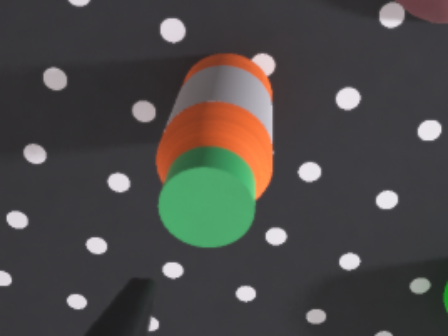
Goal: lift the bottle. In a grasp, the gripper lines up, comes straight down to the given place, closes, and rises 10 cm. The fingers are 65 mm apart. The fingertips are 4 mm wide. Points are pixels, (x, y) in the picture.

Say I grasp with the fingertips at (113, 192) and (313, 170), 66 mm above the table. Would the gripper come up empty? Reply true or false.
false
